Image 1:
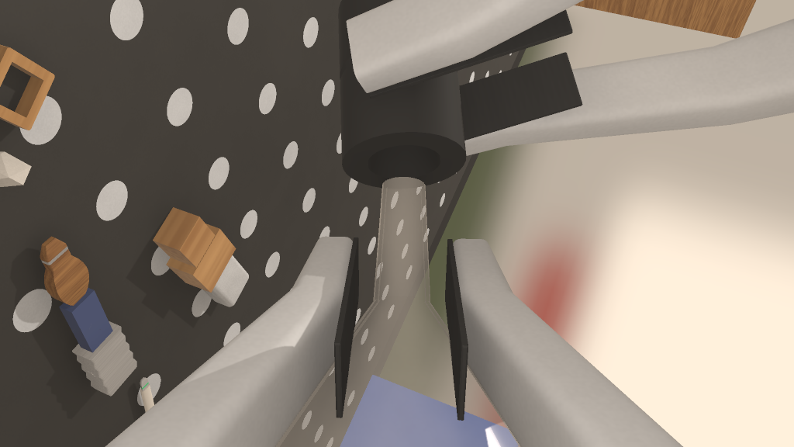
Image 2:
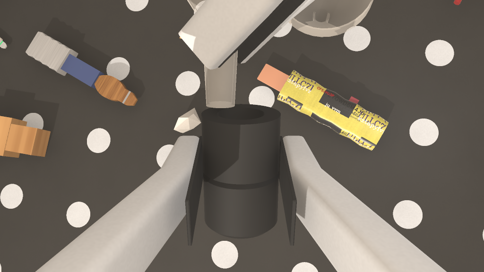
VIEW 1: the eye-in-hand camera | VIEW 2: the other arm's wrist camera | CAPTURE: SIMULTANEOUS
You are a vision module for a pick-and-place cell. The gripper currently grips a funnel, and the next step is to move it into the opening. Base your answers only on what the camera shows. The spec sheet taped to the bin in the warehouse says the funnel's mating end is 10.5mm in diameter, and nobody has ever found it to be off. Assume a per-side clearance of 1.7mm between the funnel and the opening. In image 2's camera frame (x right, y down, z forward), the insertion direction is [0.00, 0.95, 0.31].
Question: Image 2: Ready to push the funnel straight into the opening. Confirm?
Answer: No. Swing the funnel's tail end 4° toward the viewer, pivoting on its tip. Shift the funnel 6.0 mm to the right and 2.3 mm toward the viewer. Then guide it straight in.
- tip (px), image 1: (403,186)
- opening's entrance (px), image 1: (404,162)
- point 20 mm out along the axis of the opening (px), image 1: (410,264)
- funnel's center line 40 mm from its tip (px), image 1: (400,396)
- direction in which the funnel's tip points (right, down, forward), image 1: [0.02, -0.93, 0.36]
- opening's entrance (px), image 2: (240,113)
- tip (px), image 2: (220,105)
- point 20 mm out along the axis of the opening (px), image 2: (240,43)
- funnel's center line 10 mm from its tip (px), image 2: (220,71)
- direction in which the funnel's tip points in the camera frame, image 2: [-0.01, 0.97, 0.25]
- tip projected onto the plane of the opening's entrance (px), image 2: (220,111)
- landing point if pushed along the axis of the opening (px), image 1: (403,177)

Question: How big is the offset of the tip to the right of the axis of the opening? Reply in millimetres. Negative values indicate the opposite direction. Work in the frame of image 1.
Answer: -0.4

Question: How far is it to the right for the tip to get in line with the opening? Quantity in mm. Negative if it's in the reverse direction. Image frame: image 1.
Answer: +0.4

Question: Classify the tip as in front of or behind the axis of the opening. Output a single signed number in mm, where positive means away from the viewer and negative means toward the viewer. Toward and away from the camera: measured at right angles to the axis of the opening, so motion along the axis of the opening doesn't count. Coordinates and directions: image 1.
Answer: +6.4
